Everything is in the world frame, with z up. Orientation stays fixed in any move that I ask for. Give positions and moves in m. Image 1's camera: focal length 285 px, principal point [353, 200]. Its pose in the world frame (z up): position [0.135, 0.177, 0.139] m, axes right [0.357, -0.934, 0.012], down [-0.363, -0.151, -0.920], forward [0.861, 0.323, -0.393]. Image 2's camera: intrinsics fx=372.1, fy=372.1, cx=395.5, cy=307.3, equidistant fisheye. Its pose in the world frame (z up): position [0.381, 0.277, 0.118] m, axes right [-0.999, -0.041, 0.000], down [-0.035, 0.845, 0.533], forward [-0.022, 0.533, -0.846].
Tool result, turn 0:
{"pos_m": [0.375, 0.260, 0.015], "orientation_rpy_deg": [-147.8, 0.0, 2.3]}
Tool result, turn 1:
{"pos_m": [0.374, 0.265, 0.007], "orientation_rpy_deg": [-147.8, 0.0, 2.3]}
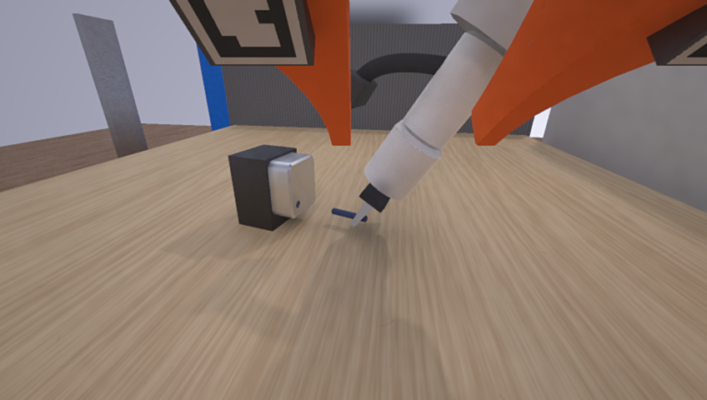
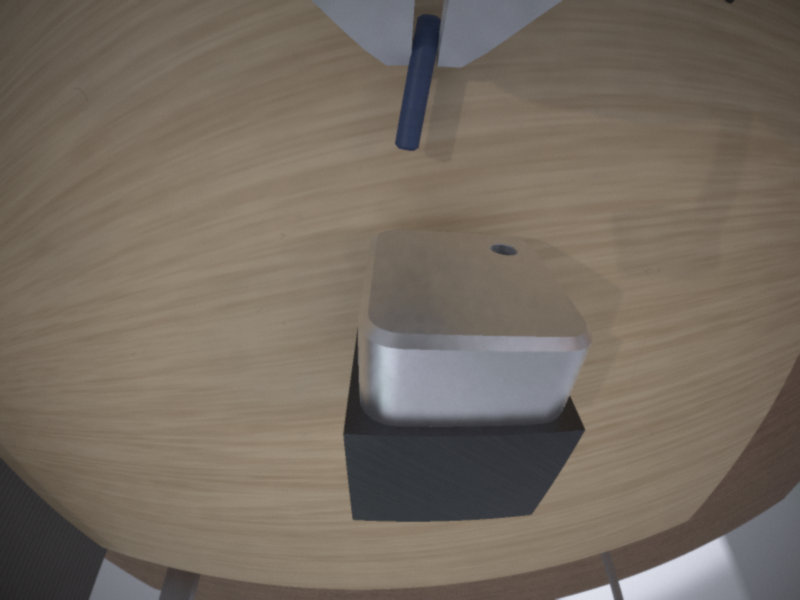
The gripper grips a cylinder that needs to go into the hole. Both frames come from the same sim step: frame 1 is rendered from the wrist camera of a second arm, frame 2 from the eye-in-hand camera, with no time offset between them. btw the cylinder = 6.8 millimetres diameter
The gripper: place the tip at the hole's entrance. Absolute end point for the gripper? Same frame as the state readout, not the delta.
[0.346, 0.288, 0.021]
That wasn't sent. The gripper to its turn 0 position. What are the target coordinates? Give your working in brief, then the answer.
Now at [0.374, 0.265, 0.007]
Move by [0.001, -0.005, 0.008]
x: 0.374 + 0.001 = 0.375
y: 0.265 - 0.005 = 0.260
z: 0.007 + 0.008 = 0.015
So: [0.375, 0.260, 0.015]
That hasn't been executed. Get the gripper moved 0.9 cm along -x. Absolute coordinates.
[0.365, 0.265, 0.007]
